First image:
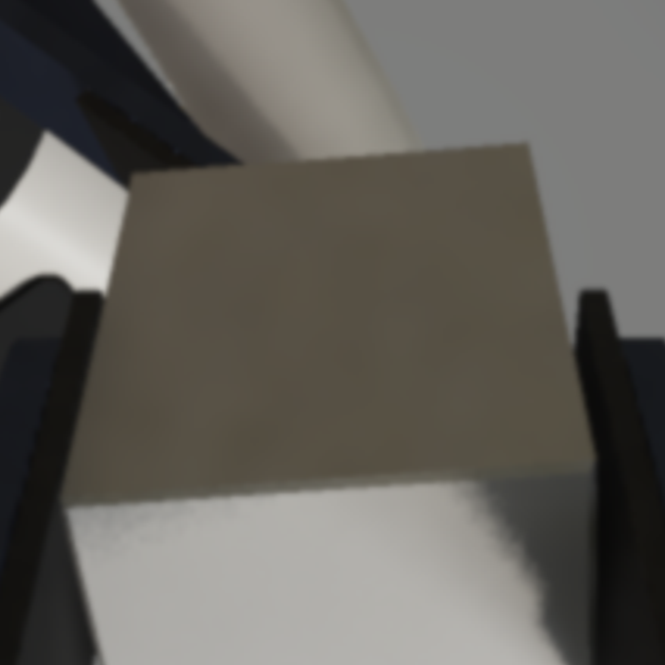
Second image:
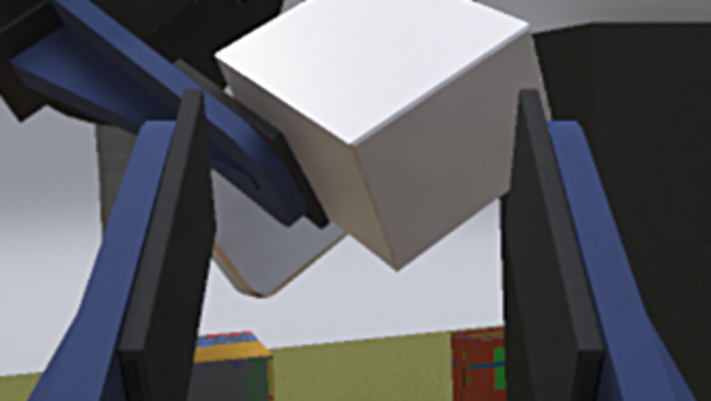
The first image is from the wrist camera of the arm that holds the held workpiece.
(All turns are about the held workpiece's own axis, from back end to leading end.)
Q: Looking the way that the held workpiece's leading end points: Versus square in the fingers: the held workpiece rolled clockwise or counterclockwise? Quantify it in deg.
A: 5.2° counterclockwise
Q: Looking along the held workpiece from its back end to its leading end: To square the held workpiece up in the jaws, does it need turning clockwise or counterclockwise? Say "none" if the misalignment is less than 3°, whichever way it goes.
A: Clockwise
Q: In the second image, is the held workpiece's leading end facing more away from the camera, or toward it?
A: Toward
